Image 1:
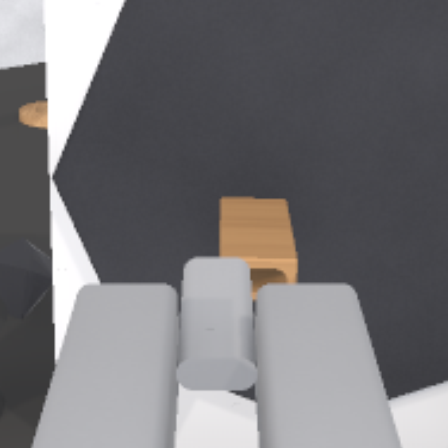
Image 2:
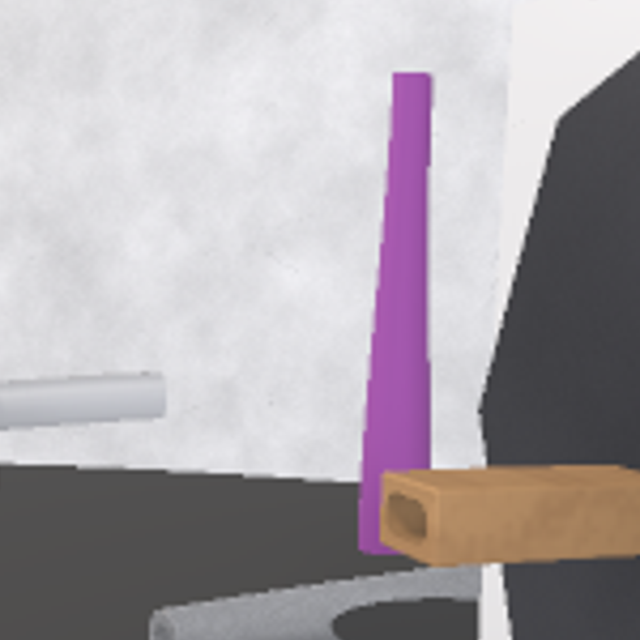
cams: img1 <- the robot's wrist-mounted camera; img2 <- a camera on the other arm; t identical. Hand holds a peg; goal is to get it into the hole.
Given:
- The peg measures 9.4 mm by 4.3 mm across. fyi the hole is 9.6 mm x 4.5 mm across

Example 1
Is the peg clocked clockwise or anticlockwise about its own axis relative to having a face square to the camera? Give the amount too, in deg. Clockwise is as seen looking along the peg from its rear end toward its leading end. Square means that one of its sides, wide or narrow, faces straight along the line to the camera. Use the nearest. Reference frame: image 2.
clockwise, 3°
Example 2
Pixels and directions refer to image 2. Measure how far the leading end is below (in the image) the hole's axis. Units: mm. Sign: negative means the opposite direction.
-13
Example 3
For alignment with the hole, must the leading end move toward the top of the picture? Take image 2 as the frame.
no
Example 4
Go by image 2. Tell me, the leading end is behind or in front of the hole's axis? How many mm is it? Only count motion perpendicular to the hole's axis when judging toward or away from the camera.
behind, 6 mm
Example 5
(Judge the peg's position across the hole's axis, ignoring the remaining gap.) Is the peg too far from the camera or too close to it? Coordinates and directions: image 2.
Too far from the camera, by 6 mm.
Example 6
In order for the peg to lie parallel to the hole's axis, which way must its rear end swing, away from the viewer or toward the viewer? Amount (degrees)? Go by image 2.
0°
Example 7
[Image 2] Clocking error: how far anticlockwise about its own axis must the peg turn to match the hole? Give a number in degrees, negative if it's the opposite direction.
-2
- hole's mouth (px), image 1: (258, 280)
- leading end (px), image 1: (216, 271)
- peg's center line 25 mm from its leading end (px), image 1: (216, 363)
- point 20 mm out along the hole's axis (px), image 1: (264, 339)
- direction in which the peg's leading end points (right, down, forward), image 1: [0.00, -0.36, 0.93]
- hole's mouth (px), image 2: (405, 518)
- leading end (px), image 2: (153, 394)
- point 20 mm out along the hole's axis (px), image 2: (212, 532)
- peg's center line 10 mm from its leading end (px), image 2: (51, 401)
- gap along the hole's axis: 24 mm
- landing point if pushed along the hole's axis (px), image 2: (378, 386)
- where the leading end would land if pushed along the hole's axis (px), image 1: (216, 209)
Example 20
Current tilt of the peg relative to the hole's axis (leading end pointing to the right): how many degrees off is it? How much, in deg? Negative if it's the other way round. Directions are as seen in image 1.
0
